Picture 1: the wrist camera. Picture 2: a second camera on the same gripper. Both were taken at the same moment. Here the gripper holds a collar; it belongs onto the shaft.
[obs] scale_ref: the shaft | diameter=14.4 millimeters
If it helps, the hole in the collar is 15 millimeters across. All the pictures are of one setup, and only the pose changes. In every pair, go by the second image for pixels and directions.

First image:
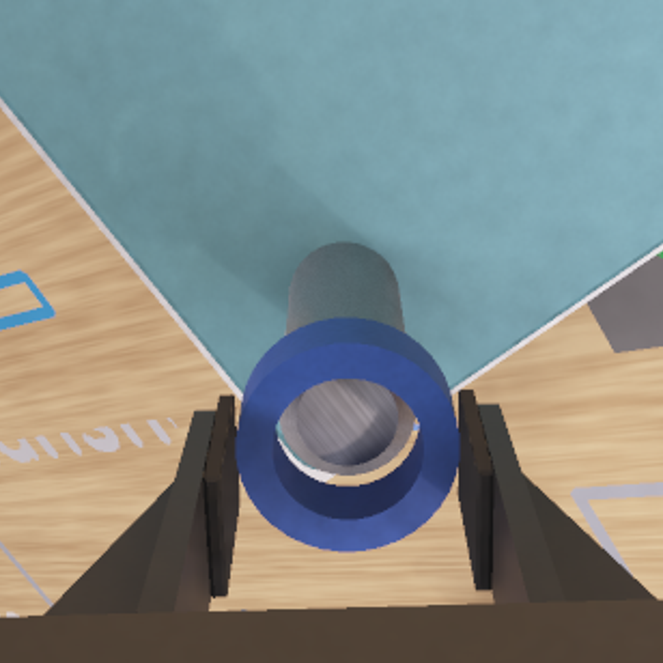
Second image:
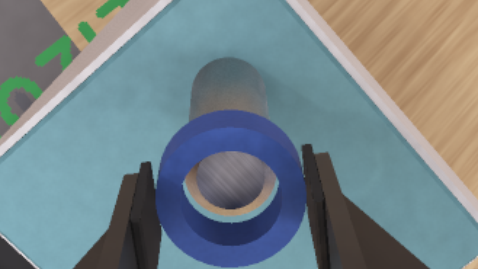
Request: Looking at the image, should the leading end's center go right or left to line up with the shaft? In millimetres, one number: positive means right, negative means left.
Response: 0
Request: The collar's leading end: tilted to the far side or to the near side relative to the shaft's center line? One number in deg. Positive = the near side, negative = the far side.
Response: 0
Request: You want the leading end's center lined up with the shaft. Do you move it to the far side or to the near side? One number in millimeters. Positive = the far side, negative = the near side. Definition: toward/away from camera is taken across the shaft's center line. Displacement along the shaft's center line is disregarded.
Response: 0

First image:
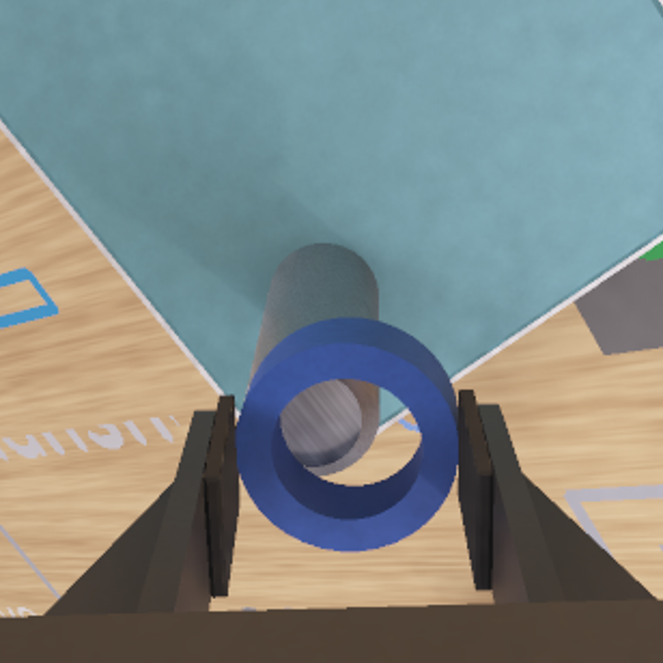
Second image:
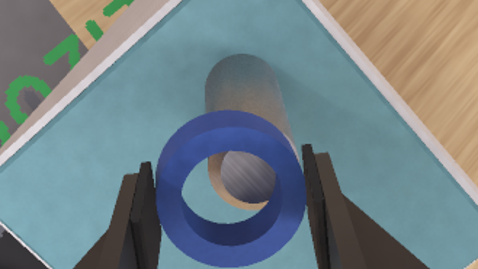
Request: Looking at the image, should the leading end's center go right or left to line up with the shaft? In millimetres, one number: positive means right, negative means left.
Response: +4
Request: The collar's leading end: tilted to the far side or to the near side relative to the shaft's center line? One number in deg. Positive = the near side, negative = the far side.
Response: 0
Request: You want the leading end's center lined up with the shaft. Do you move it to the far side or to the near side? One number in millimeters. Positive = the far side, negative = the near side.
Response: 0

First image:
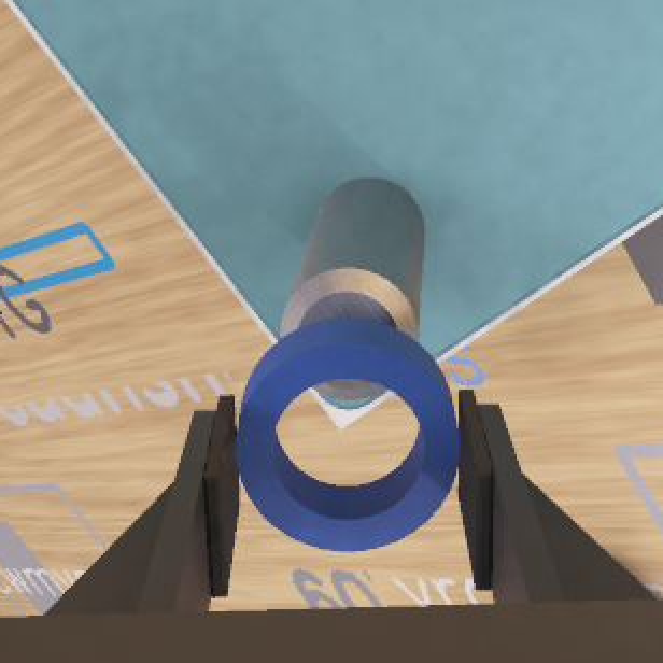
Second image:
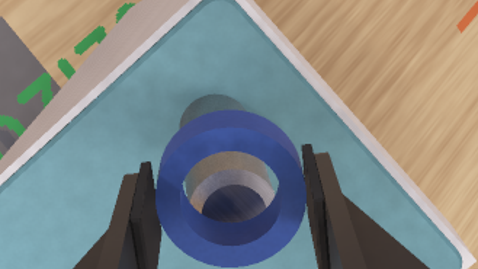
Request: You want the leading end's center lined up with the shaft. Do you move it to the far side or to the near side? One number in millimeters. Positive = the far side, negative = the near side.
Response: +7
